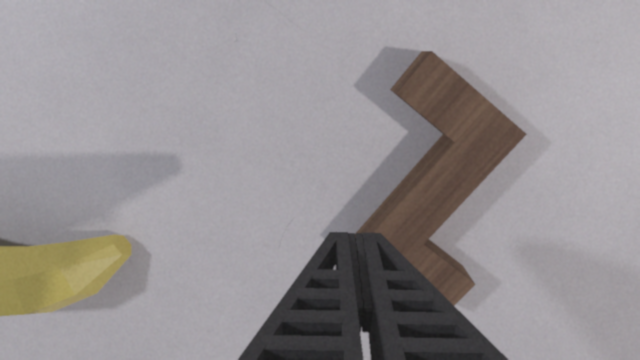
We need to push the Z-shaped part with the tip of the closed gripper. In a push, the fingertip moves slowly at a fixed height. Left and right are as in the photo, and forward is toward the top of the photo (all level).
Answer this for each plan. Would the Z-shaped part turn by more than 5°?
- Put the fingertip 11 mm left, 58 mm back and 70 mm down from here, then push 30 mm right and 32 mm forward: No.
